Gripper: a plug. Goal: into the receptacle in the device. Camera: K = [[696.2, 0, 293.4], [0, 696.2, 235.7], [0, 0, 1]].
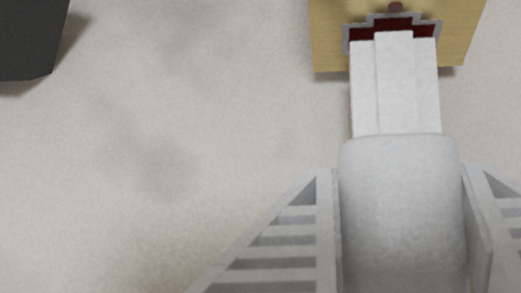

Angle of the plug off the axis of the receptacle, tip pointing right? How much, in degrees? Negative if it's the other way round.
0
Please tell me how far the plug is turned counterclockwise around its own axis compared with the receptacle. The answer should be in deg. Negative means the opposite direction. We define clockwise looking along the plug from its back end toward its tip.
0
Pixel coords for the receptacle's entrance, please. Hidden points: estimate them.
[390, 37]
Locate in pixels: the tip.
[390, 49]
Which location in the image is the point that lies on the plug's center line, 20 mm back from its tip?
[397, 184]
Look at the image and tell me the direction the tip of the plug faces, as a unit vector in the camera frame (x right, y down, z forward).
[-0.02, -0.98, 0.22]
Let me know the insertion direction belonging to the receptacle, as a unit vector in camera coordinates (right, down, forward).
[-0.02, -0.98, 0.22]
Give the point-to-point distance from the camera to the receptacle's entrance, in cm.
10.4 cm
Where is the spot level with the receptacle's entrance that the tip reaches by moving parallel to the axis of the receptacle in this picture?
[389, 37]
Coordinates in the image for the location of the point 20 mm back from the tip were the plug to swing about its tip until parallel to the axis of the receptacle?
[397, 184]
